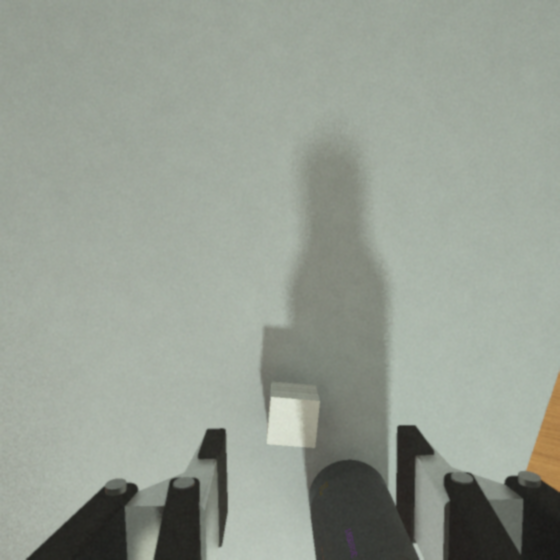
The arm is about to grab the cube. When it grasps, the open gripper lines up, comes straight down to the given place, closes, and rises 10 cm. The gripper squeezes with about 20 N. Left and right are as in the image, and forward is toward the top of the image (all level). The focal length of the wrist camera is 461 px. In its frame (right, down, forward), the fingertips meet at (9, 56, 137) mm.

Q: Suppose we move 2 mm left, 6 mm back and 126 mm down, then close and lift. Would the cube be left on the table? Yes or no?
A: Yes
